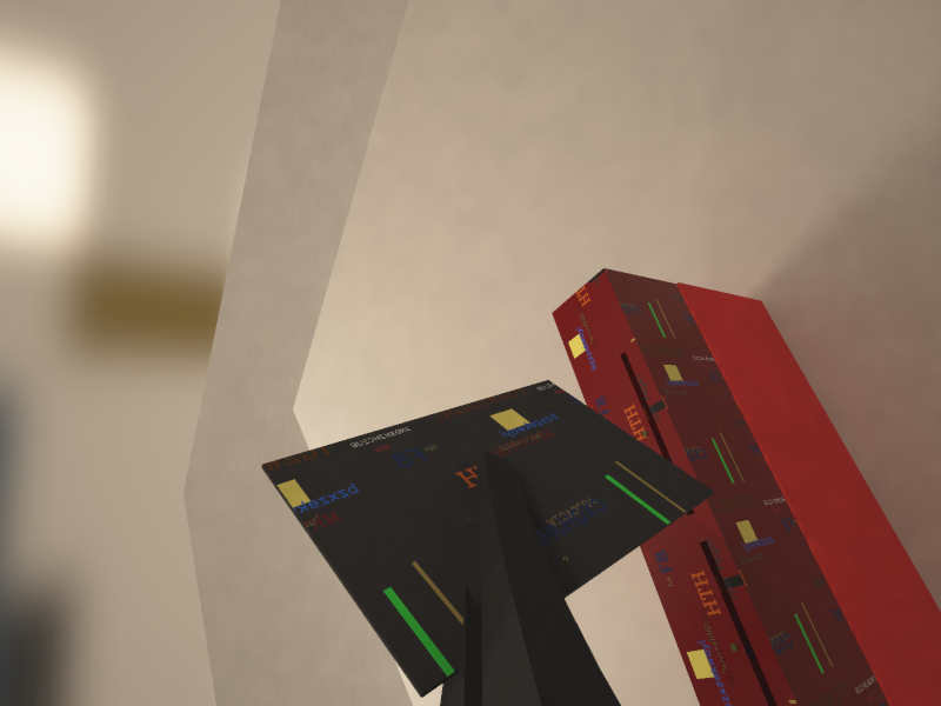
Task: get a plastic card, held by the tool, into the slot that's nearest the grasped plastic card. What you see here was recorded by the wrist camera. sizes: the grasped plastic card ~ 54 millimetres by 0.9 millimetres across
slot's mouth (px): [654, 428]
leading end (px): [622, 430]
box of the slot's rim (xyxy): [620, 351, 694, 515]
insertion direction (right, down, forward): [0.81, 0.06, 0.59]
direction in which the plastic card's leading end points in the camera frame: [0.75, -0.16, 0.65]
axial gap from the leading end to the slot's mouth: 33.1 mm
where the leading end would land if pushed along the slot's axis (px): [693, 427]
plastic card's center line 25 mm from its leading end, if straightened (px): [554, 433]
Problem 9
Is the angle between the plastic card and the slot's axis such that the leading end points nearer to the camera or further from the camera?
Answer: further
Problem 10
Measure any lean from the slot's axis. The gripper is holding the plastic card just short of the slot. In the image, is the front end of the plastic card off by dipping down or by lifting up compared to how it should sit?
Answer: up
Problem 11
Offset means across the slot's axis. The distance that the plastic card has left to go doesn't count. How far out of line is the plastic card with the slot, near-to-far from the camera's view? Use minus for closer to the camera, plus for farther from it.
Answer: -13.8 mm
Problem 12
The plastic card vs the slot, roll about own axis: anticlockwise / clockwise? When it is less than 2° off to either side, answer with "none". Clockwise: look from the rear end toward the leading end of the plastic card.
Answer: anticlockwise
